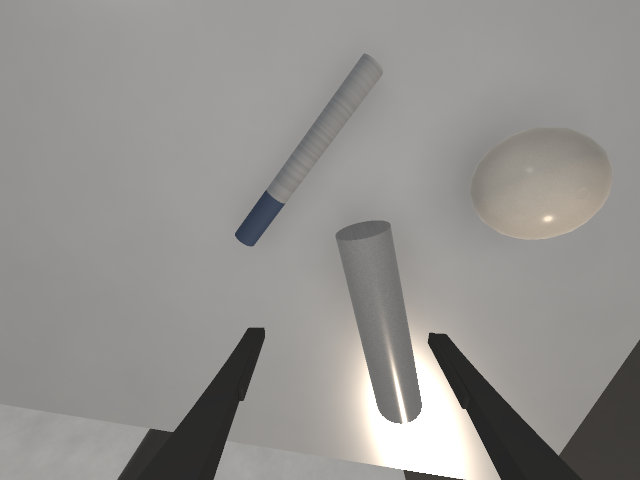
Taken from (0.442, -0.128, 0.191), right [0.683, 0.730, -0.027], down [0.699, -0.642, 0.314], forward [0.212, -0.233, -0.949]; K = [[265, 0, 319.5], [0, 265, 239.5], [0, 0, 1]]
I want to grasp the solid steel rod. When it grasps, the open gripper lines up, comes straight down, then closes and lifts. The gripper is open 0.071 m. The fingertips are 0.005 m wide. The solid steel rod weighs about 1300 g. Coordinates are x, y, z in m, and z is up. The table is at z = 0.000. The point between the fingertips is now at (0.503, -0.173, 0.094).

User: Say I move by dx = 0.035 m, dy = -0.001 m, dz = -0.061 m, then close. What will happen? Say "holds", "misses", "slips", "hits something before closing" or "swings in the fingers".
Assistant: slips
